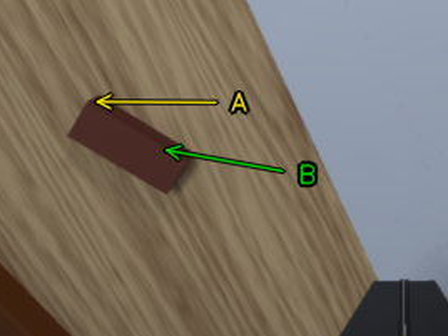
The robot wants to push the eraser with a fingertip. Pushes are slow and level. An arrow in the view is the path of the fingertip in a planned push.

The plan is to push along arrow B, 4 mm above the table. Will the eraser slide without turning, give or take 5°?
Yes.
